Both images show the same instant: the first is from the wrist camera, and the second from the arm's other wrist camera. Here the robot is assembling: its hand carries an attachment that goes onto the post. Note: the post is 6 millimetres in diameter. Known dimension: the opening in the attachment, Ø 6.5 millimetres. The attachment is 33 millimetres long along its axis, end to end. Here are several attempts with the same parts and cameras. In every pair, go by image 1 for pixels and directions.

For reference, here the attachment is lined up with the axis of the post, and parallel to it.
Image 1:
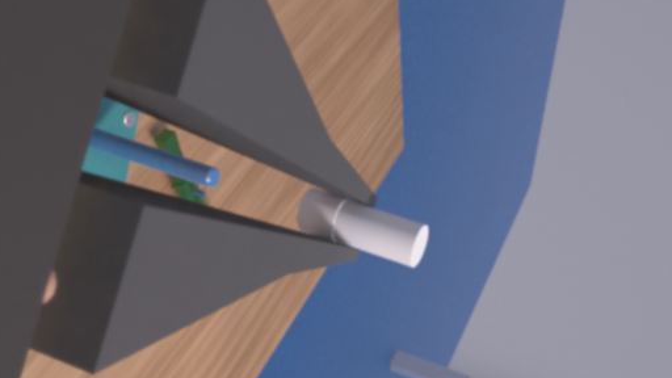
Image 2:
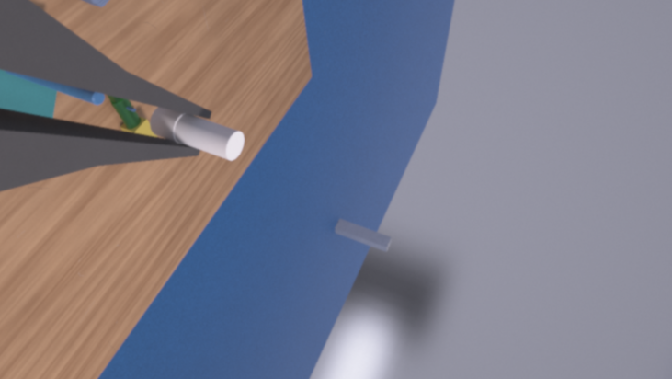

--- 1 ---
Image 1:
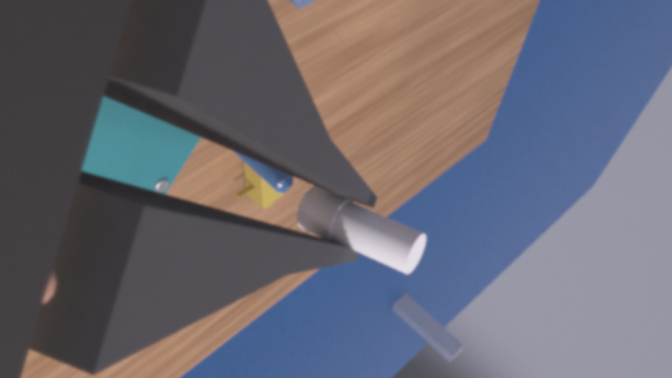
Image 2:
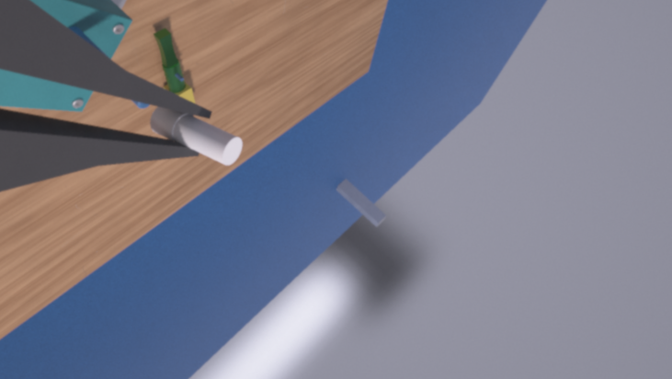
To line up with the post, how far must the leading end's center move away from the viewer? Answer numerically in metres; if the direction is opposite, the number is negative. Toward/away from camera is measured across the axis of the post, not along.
-0.002

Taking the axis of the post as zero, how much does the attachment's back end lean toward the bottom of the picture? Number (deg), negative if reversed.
-17

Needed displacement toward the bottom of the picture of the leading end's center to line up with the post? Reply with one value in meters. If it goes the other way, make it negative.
0.000

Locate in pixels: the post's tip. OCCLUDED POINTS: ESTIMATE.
[286, 185]

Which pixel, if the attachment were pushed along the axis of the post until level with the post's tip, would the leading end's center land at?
[289, 188]

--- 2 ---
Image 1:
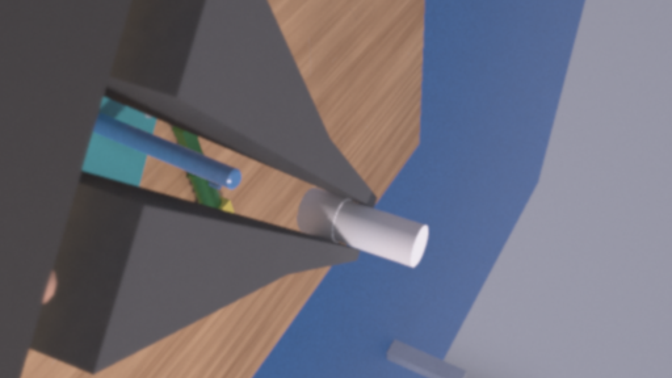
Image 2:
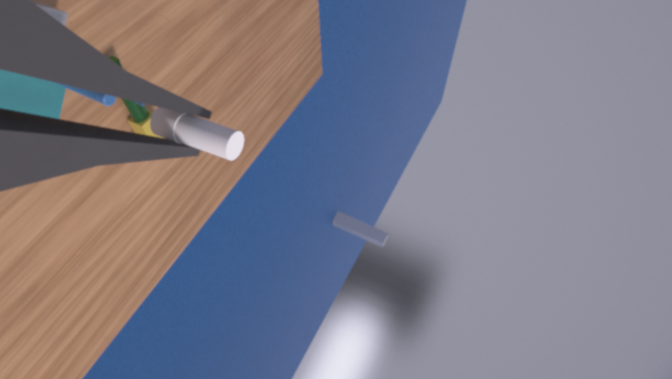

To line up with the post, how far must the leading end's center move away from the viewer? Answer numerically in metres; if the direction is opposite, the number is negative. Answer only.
-0.004

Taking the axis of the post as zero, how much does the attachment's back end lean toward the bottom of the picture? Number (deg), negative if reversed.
-4

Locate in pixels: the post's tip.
[236, 179]

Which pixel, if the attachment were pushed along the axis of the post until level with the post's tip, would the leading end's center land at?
[243, 182]
